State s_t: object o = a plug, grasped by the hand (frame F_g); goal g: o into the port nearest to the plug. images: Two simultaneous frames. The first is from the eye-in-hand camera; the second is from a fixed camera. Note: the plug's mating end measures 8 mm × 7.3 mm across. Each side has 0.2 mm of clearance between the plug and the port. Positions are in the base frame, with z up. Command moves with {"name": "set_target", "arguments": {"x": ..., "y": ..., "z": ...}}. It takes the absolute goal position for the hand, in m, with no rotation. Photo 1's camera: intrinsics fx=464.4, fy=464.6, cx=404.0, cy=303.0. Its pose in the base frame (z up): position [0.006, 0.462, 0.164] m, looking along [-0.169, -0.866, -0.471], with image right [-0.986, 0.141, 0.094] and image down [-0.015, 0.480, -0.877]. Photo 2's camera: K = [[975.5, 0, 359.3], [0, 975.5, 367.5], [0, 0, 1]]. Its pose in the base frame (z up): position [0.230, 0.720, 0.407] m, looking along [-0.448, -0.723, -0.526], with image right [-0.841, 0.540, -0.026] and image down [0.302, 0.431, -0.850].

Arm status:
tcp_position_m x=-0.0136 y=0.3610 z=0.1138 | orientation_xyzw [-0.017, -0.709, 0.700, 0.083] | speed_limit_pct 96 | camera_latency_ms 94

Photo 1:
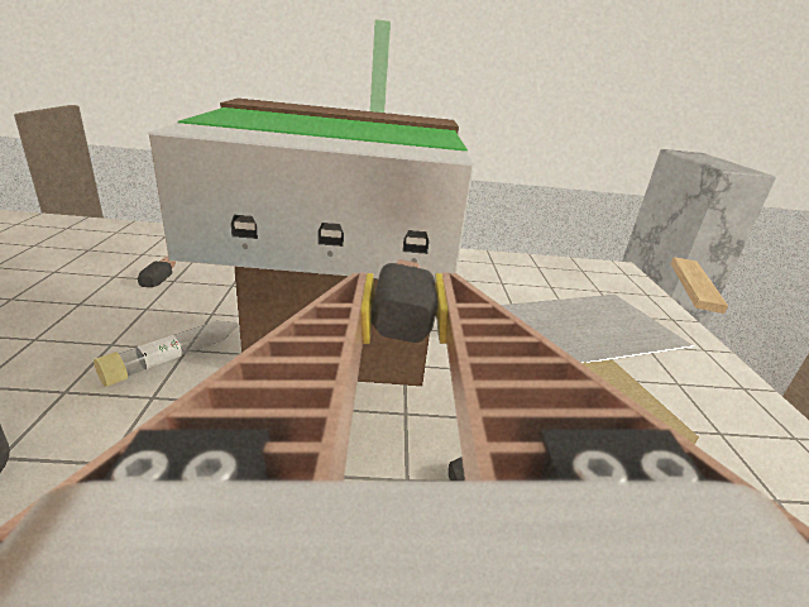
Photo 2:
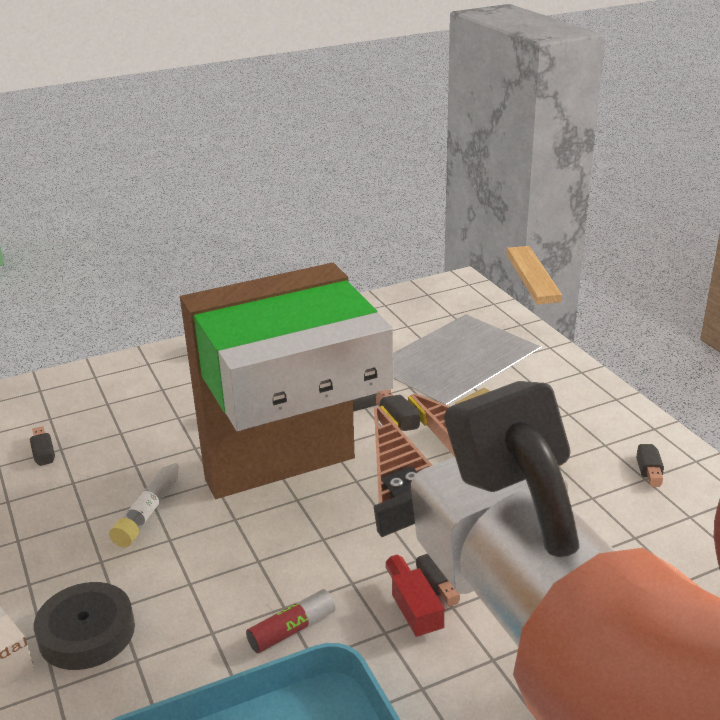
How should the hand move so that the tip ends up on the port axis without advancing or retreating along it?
{"name": "set_target", "arguments": {"x": -0.0169, "y": 0.3615, "z": 0.1150}}
